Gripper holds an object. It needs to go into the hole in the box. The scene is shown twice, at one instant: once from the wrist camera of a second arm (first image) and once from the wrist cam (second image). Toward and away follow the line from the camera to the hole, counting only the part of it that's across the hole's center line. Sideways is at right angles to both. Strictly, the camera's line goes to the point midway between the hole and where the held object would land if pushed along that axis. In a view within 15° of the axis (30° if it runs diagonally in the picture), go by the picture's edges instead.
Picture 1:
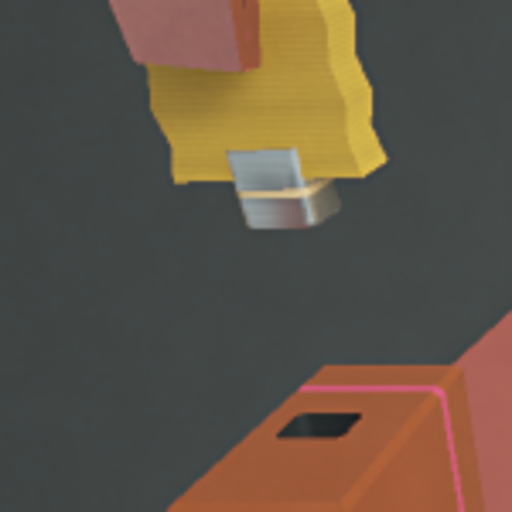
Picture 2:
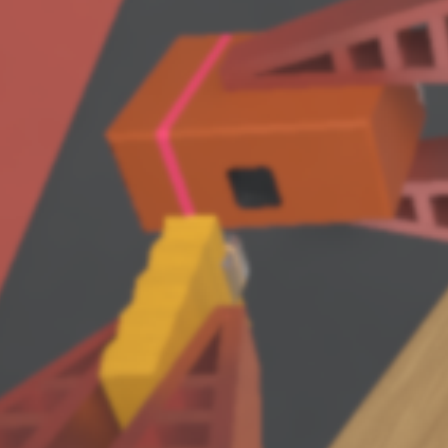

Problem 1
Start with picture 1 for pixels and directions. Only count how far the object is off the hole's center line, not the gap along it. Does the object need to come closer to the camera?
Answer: No.

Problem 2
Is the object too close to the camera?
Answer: Yes.

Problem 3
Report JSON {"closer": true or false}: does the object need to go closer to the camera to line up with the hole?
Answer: {"closer": false}

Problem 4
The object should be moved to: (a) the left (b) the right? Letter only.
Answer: a

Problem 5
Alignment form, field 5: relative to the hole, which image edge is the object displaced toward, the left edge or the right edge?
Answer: Right edge

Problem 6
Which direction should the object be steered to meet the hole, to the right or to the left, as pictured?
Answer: It should be steered to the left.

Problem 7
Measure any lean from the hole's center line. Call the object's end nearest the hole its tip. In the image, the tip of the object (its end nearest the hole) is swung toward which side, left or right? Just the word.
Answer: right

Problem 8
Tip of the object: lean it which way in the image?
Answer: Left
